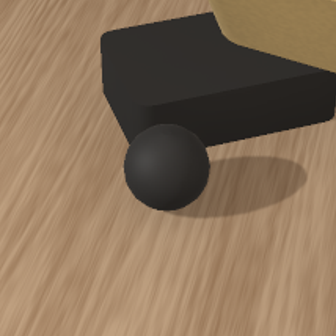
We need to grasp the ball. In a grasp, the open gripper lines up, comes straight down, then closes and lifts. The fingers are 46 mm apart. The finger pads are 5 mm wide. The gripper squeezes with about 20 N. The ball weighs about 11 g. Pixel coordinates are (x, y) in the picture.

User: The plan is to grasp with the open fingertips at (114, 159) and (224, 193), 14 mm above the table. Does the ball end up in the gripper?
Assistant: Yes
